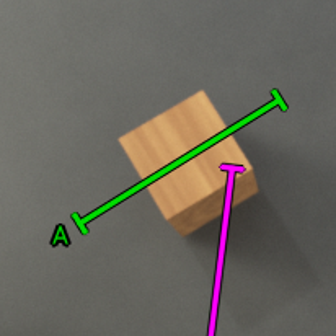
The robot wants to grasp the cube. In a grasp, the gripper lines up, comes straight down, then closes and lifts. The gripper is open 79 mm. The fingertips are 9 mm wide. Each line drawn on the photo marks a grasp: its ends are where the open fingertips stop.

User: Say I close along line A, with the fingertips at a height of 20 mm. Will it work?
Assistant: Yes
